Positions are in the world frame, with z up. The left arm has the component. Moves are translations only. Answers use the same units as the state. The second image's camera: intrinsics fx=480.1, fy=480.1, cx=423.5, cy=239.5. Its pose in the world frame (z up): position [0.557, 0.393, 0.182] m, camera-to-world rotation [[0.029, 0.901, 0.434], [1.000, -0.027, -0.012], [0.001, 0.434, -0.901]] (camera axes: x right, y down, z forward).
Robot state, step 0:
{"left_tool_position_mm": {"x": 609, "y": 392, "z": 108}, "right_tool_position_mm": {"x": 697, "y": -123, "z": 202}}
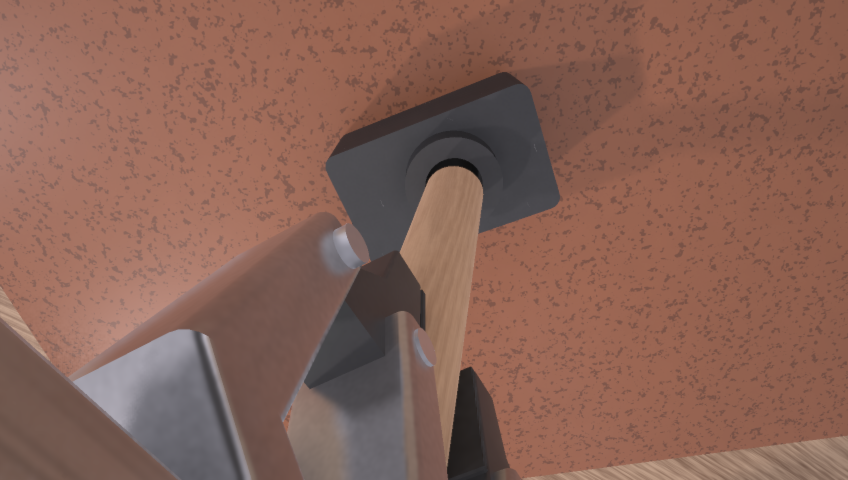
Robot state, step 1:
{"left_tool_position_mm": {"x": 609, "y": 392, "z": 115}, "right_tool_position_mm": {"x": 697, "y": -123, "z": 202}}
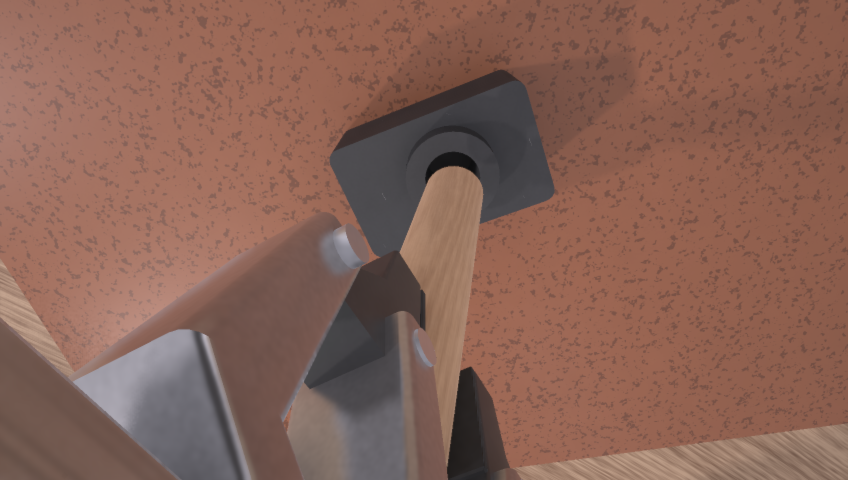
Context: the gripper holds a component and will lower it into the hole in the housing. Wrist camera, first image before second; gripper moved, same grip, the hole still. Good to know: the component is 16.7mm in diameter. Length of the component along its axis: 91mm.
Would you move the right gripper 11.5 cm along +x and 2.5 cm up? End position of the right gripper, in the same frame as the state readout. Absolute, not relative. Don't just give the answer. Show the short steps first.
Now at {"x": 697, "y": -123, "z": 202}
Move by {"x": 115, "y": 0, "z": 25}
x: 697 + 115 = 812
y: -123 + 0 = -123
z: 202 + 25 = 227
=> {"x": 812, "y": -123, "z": 227}
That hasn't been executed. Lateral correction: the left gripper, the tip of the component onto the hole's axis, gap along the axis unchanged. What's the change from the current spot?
{"x": 0, "y": 0, "z": 0}
